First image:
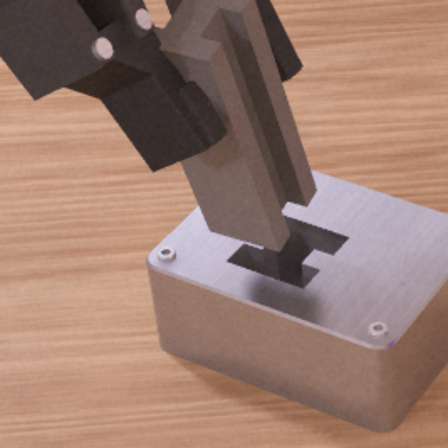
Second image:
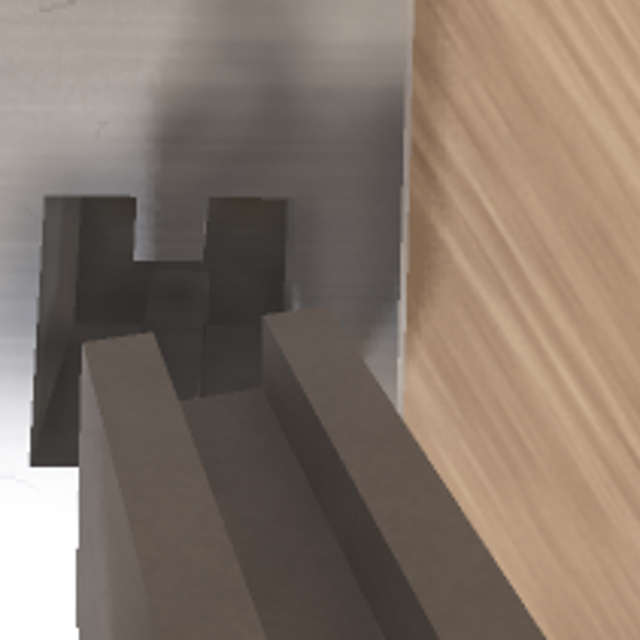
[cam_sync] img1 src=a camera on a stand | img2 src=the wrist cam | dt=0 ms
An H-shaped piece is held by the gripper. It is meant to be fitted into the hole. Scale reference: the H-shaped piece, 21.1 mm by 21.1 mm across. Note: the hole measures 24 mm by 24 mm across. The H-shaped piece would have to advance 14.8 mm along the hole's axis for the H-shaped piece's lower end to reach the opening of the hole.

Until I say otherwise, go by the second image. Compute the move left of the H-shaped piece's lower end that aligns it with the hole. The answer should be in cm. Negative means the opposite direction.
0.50
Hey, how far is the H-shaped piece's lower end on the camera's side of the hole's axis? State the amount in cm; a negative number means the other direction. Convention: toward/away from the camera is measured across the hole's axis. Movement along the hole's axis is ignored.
-0.30
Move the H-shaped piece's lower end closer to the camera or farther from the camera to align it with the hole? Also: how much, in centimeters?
Closer, 0.30 cm
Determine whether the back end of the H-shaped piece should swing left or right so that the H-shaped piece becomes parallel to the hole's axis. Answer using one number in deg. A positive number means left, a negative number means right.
15
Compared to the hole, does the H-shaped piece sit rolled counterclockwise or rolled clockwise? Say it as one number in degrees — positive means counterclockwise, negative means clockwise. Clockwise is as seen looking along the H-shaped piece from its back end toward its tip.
2
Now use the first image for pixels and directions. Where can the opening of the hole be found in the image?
[288, 249]
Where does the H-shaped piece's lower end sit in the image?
[263, 210]
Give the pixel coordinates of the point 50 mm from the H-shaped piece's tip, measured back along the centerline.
[212, 74]
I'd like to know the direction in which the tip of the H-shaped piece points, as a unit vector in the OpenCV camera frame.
[0.16, 0.52, 0.84]
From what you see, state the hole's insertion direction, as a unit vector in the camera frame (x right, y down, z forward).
[0.01, 0.70, 0.72]
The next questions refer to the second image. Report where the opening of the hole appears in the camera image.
[164, 330]
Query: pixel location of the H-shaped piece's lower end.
[206, 455]
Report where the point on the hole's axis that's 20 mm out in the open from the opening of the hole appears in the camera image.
[145, 445]
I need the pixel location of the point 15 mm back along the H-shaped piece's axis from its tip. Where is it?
[250, 572]
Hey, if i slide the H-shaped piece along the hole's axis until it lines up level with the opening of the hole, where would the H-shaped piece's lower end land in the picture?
[213, 368]
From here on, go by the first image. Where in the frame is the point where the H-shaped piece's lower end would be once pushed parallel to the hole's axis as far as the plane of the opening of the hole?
[268, 255]
